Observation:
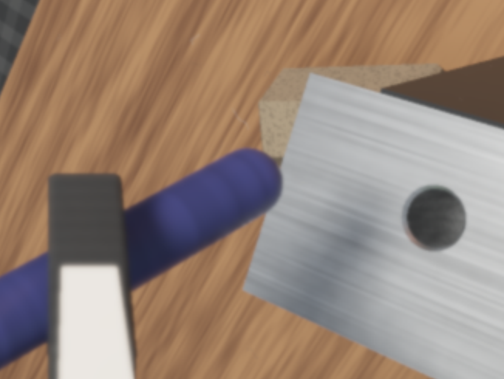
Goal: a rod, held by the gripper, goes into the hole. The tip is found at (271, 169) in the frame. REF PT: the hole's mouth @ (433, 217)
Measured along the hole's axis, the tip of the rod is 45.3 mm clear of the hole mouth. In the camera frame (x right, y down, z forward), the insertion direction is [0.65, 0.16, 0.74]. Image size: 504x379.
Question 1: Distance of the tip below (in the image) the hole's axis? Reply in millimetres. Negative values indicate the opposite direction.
-3

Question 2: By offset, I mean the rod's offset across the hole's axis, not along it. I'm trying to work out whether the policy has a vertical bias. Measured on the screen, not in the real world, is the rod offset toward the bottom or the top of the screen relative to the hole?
Top

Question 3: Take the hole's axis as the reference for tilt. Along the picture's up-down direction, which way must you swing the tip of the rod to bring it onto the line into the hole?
Downward

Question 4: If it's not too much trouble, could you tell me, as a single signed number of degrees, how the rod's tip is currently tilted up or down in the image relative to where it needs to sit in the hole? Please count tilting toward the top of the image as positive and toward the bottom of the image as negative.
+30°

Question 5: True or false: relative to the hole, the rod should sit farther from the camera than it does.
False

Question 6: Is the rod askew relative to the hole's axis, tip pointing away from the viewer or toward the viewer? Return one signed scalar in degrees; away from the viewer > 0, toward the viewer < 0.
-15

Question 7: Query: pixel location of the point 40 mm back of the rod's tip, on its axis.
(20, 310)

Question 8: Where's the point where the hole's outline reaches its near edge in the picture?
(462, 222)

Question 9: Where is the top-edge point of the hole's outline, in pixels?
(437, 188)

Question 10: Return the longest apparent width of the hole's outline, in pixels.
60 px

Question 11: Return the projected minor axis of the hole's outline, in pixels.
57 px

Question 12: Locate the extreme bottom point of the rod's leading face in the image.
(275, 183)

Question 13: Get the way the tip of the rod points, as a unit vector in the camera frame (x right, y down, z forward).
[0.79, -0.34, 0.51]

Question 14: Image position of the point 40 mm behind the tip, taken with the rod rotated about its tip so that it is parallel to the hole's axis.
(74, 133)

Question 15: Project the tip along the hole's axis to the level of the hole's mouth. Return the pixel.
(417, 195)
